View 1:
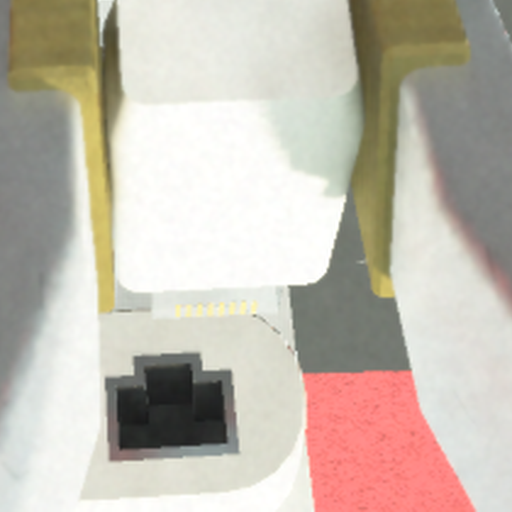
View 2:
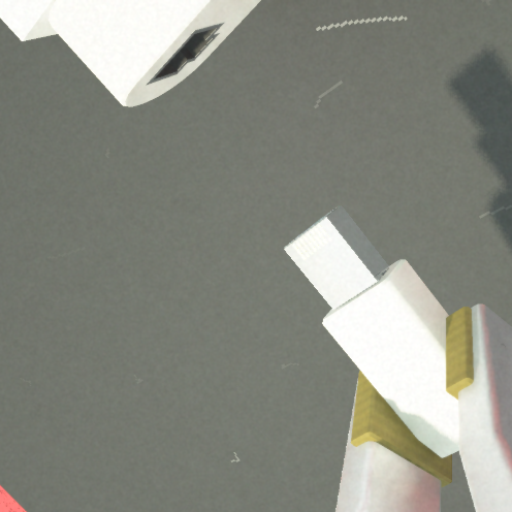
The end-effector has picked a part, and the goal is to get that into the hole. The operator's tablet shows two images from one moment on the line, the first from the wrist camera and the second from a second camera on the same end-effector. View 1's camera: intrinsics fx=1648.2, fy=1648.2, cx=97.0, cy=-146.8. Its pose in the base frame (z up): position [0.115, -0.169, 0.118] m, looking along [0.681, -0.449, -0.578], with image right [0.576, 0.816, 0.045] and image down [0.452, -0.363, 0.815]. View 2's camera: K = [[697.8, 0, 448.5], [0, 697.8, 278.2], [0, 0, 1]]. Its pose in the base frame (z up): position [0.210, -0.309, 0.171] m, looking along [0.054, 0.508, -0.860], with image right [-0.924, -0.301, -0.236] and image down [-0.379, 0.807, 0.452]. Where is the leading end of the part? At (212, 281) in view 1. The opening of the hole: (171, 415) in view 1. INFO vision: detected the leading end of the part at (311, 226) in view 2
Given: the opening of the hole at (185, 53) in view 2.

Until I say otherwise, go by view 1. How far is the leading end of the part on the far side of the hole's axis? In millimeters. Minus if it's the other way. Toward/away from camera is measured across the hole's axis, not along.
1.9
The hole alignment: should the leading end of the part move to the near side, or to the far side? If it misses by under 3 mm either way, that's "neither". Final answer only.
neither
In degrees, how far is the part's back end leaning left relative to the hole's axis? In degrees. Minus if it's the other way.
-1
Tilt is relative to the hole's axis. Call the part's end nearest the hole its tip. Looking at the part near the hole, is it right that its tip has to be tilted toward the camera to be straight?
Yes
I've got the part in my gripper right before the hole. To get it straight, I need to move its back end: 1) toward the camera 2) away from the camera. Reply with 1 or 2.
2
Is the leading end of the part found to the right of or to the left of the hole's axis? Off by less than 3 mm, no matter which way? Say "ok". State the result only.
Right
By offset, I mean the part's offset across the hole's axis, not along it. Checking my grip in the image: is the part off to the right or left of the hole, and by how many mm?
Right, 4.5 mm
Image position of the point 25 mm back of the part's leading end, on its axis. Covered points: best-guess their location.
(221, 180)
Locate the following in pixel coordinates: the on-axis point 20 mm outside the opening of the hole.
(167, 356)
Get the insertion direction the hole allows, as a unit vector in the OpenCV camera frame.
[0.05, 0.58, 0.82]
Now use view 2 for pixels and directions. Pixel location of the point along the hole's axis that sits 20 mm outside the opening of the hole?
(265, 147)
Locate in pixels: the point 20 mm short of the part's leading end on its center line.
(378, 309)
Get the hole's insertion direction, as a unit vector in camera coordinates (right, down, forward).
[-0.62, -0.75, -0.22]
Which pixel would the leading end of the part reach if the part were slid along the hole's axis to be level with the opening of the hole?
(175, 68)
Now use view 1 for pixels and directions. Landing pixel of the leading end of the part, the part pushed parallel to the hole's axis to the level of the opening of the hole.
(211, 398)
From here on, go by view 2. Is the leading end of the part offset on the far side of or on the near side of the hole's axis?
Far side
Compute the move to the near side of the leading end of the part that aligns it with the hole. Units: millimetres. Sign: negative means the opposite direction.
3.8
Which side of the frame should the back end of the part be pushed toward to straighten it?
Right
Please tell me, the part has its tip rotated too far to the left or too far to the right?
Too far to the right.
